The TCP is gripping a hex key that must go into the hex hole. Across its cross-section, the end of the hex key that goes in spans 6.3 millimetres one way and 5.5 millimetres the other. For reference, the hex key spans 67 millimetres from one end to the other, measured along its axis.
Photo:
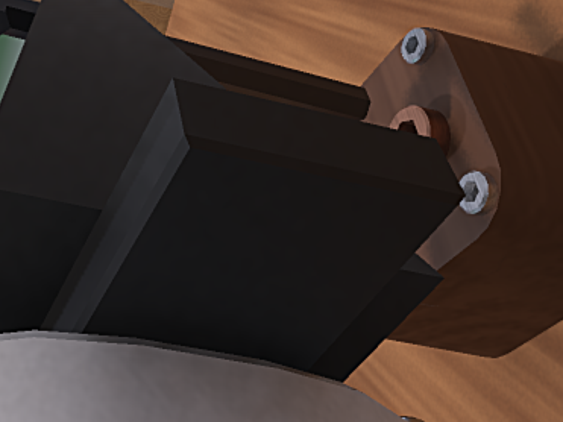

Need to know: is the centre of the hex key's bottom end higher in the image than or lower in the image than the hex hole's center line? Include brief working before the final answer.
Tip at (361,106), hex hole at (405,137)
Gap along the axis ≈ 10.4 mm
Pushed straight in, it lands at (416,119)
Its miss has a component of 19.9 px up in the image
Scale that way ≈ 5.9 px/mm
Offset = 19.9 / 5.9 = 3.4 mm
Answer: Higher

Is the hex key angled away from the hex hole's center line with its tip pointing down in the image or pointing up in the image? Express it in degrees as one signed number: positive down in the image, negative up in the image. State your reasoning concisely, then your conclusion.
Tip at (361,106)
50 mm back along its center line: (76,32)
If it were straight, that would be at (76,39)
The difference has a component of 7.1 px up in the image
At about 6.37 px/mm, that's 7.1 / 6.37 = 1.1 mm
Its tail end leans asin(1.1 / 50) = 1° that way, so its tip points down in the image
Answer: +1

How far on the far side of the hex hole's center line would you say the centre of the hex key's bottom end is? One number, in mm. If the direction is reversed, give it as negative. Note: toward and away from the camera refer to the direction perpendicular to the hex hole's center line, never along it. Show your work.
Tip at (361,106), hex hole at (405,137)
Gap along the axis ≈ 10.4 mm
Pushed straight in, it lands at (416,119)
Its miss has a component of 6.1 px towards the camera
Scale that way ≈ 3.74 px/mm
Offset = 6.1 / 3.74 = 1.6 mm
Answer: -1.6
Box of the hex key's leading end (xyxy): [351, 89, 371, 123]
